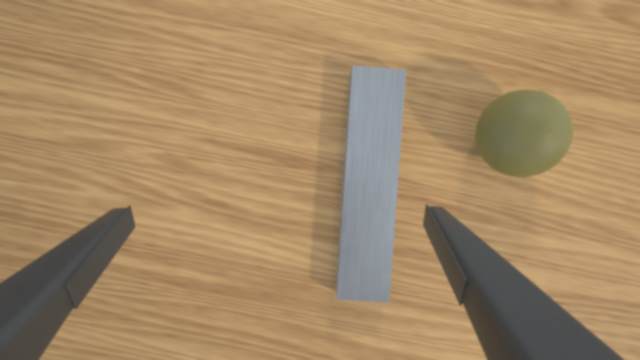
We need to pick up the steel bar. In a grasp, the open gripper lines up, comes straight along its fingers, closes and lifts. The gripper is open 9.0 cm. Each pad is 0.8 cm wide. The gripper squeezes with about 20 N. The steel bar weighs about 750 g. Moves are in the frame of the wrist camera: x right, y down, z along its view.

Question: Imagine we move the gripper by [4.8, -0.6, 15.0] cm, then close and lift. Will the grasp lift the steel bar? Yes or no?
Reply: Yes

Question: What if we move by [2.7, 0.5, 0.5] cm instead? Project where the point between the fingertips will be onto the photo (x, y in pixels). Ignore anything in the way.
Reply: [365, 228]

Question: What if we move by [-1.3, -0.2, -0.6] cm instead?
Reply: [234, 210]

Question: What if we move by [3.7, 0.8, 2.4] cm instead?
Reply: [386, 231]

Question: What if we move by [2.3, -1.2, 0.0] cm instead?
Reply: [352, 175]

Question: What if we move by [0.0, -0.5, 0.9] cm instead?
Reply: [282, 199]

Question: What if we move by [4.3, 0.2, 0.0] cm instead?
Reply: [417, 220]

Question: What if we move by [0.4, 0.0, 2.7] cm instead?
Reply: [298, 208]

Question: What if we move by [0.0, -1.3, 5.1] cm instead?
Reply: [291, 174]
